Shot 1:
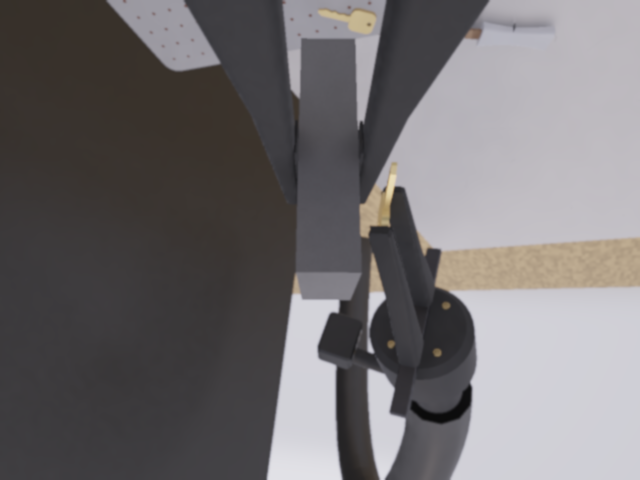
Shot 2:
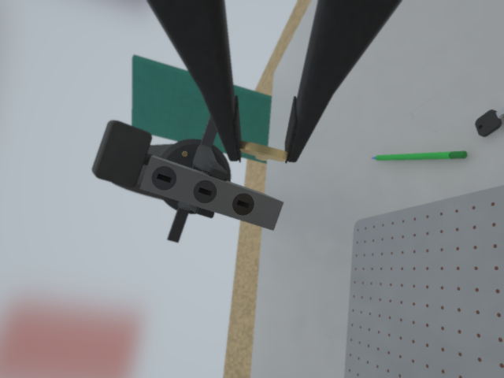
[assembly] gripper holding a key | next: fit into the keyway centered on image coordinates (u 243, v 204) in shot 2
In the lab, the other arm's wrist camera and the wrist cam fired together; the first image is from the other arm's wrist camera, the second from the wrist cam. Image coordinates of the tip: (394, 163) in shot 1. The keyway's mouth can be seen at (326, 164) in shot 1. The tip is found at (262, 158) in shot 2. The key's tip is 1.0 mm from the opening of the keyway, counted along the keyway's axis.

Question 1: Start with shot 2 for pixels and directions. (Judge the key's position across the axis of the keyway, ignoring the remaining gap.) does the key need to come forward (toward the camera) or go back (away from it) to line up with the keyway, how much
forward, 1.1 mm
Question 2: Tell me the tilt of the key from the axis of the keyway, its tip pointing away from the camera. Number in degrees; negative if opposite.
17
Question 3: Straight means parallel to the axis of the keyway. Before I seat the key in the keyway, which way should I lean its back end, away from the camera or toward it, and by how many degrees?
Away from the camera, by 17 degrees.
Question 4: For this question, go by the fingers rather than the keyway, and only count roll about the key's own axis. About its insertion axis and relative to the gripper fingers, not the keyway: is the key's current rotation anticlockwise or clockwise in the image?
clockwise
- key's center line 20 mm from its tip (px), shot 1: (387, 195)
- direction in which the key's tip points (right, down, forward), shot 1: [0.00, -0.56, -0.83]
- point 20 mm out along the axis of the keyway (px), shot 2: (252, 210)
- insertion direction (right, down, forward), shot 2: [-0.26, -0.11, 0.96]
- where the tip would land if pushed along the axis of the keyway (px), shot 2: (261, 158)
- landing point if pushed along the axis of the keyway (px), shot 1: (394, 162)
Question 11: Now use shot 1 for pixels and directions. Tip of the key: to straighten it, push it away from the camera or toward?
Toward
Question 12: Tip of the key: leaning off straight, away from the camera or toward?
Away
